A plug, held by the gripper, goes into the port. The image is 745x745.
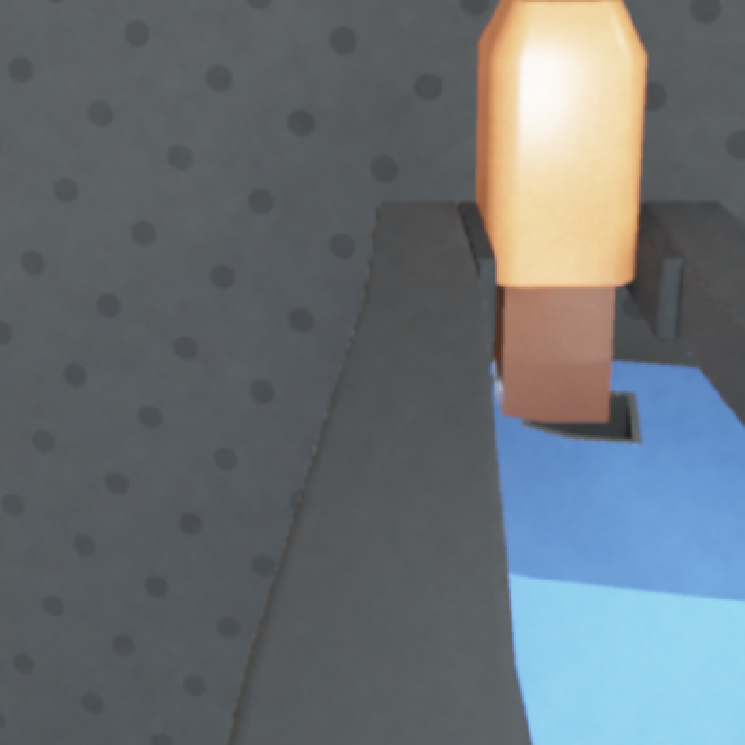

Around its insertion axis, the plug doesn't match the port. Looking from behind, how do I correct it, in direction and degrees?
Clockwise by 10°
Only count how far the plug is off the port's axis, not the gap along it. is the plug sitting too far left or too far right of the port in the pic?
too far left
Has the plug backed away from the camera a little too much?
No
